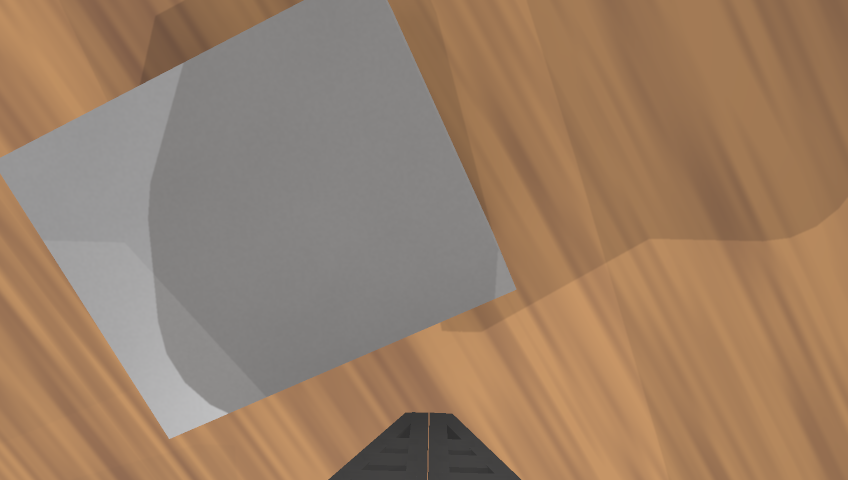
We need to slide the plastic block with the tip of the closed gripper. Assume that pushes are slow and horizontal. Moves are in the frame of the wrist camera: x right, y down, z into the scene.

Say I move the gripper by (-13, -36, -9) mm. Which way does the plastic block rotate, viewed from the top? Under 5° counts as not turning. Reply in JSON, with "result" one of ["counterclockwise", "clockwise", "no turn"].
{"result": "counterclockwise"}

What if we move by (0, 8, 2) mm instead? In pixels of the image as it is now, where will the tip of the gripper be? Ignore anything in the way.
(428, 469)

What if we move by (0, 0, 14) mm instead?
(428, 414)

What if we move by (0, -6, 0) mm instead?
(427, 402)
